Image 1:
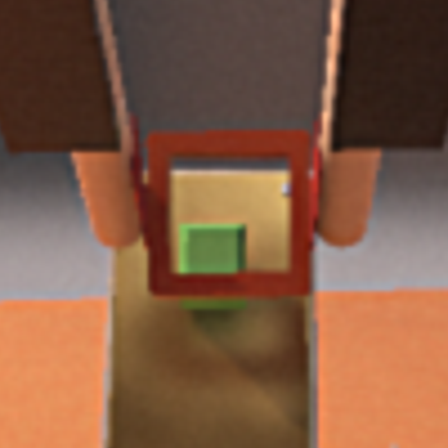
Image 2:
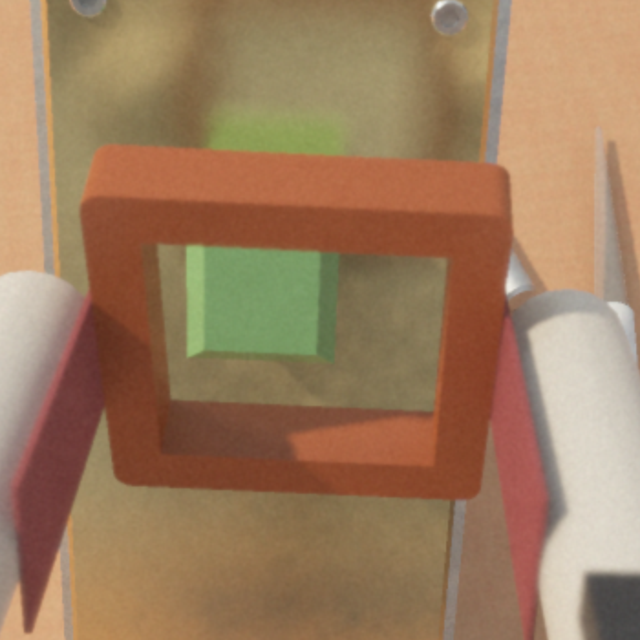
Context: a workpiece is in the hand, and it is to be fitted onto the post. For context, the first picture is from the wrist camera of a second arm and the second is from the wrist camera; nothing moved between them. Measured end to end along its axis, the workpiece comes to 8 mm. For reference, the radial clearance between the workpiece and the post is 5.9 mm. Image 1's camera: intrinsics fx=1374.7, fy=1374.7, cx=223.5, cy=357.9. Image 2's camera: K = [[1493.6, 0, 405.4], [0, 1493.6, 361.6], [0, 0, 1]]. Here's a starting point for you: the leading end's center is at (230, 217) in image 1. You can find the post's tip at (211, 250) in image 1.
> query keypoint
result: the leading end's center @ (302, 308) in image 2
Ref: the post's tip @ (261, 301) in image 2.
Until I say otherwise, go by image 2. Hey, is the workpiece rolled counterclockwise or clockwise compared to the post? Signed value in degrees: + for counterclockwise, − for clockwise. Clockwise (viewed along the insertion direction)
1

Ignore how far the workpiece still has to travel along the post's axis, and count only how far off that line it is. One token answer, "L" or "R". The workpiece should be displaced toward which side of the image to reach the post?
L

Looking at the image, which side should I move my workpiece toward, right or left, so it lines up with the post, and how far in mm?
Left, 4 mm

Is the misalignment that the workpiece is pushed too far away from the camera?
No

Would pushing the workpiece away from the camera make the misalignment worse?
No

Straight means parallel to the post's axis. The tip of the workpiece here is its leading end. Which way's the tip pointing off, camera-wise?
Toward the camera.

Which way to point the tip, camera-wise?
Away from the camera.
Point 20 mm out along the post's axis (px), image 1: (209, 215)
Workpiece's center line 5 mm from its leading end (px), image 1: (229, 214)
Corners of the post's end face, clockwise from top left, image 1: (187, 227), (237, 228), (236, 274), (186, 273)
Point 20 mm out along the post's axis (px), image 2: (248, 389)
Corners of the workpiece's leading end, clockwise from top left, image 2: (92, 141), (512, 162), (477, 446), (126, 430)
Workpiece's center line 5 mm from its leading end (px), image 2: (299, 342)
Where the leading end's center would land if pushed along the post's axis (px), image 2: (306, 267)
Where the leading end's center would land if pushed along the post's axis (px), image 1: (231, 235)

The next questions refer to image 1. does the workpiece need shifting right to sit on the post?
no

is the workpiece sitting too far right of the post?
yes
